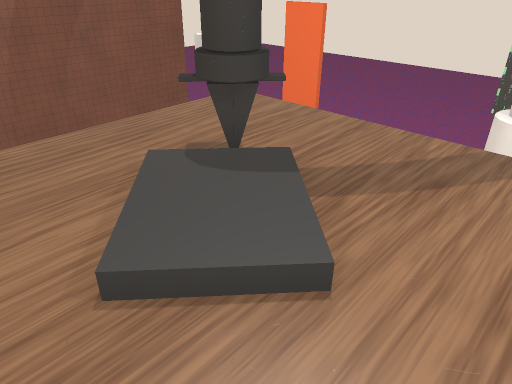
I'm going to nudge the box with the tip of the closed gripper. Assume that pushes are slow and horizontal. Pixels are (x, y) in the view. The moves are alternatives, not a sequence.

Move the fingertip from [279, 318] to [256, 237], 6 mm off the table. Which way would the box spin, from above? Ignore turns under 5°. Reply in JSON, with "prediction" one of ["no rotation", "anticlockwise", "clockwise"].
{"prediction": "anticlockwise"}

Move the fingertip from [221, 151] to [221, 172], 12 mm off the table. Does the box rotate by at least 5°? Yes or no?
No

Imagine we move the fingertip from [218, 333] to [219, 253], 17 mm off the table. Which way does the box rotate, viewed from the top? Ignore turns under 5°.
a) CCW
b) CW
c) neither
c

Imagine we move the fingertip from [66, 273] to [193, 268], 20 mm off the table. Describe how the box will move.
It slides, and turns counterclockwise by about 20° (seen from above).

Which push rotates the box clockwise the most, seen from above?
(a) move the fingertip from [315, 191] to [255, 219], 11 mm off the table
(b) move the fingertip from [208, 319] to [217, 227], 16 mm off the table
(a)
